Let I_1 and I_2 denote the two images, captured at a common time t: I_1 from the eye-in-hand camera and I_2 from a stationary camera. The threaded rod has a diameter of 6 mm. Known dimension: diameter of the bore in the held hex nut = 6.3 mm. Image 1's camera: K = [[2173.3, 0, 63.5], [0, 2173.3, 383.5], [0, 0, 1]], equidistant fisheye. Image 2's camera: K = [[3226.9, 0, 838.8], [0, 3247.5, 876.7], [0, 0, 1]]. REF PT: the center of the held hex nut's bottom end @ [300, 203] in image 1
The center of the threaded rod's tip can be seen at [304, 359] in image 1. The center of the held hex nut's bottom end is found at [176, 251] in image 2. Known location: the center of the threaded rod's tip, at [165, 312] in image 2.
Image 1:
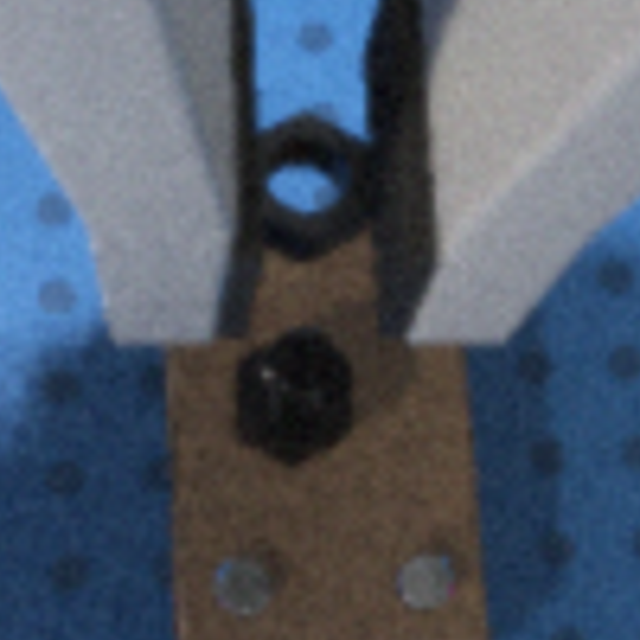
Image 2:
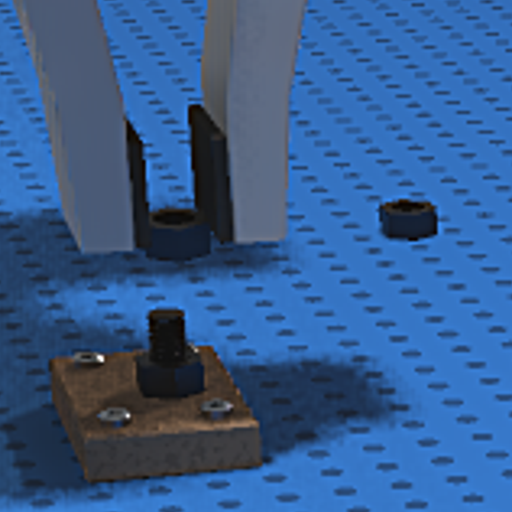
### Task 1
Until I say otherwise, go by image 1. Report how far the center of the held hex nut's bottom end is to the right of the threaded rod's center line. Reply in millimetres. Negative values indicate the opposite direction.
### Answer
-3.4
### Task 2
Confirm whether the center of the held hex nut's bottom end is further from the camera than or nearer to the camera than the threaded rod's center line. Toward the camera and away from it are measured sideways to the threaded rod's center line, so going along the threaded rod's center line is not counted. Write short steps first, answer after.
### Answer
Image 1: lower end at [300, 203], threaded rod at [304, 359]
Image 2: lower end at [176, 251], threaded rod at [165, 312]
Let g be the gap along the axis, d the offset away from image 1's camera, and s the offset to the right in image 1
s ≈ -3.4 mm
In image 1 it looks 11.5 mm out along the axis: 0.37 g + 0.93 d + 0.02 s = 11.5
In image 2 it looks 8.9 mm out along the axis: 0.96 g - 0.29 d + 0.04 s = 8.9
Solving: g = 11.8 mm, d = 7.8 mm
Final answer: further
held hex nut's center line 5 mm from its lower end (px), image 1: [307, 173]
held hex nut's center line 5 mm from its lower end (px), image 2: [174, 218]
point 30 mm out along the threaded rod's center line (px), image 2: [151, 117]
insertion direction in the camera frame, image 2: [-0.02, 0.89, 0.45]
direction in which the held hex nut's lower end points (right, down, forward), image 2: [-0.03, 0.87, 0.49]
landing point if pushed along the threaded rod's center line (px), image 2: [181, 328]
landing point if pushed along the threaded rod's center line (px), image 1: [286, 264]
